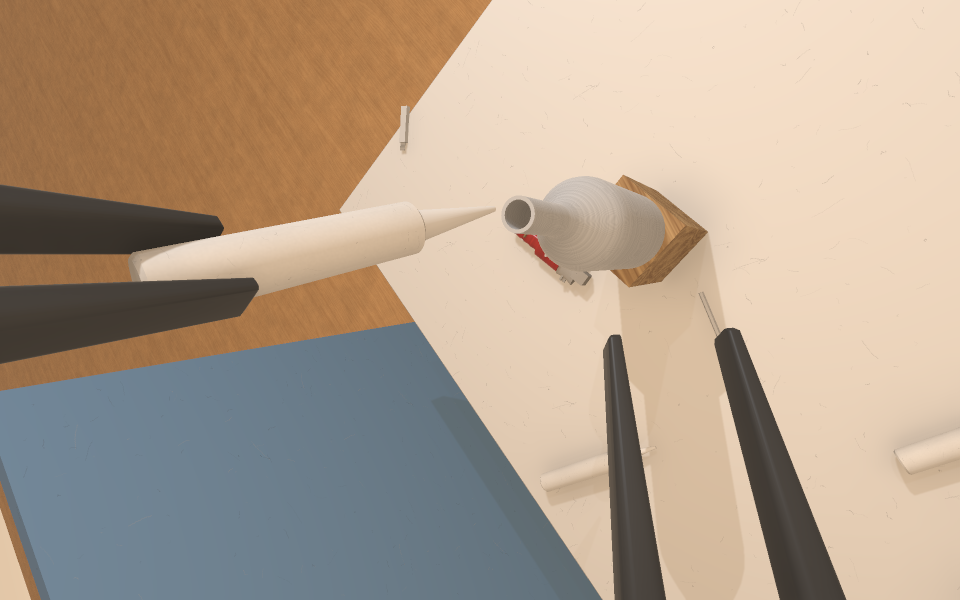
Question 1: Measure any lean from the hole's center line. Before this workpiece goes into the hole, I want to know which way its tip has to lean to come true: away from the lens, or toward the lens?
Away from the lens
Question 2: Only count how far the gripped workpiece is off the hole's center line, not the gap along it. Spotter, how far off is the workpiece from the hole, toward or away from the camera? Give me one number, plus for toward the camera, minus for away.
+2 mm
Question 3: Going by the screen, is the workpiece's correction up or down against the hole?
The correction is down on the screen.
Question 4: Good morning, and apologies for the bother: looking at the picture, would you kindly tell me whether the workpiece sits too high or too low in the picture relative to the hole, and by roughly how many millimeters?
Too high, by 1 mm
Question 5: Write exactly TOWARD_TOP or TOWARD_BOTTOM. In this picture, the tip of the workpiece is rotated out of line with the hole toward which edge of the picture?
TOWARD_TOP
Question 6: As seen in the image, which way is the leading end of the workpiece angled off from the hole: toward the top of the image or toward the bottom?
top
